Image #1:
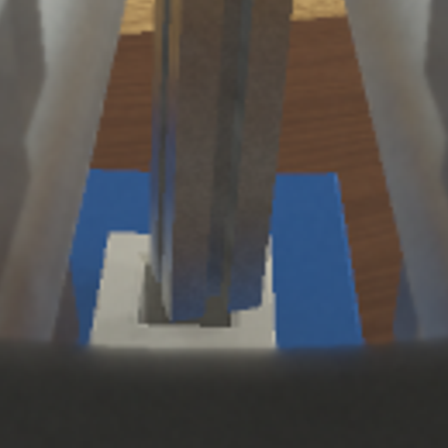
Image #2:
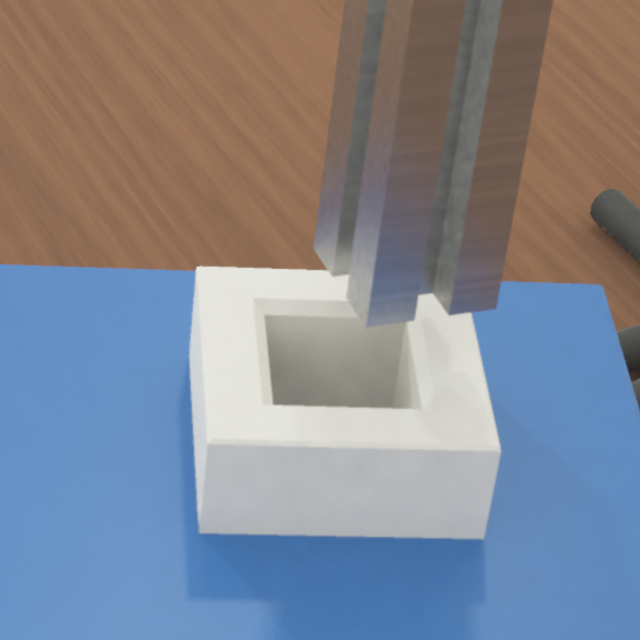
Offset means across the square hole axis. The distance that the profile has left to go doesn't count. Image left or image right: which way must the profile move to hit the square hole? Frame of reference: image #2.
Image left
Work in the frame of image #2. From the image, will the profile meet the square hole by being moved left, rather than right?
Yes
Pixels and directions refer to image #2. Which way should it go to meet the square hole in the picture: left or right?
Left
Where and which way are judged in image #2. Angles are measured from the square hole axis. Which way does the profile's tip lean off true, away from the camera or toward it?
Toward
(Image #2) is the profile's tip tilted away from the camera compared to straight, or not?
no
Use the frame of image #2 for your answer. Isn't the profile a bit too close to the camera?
No
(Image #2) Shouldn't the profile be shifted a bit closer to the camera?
Yes
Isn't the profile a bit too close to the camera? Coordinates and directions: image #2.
No
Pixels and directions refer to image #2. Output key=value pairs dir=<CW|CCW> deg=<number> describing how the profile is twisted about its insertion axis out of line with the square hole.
dir=CCW deg=17
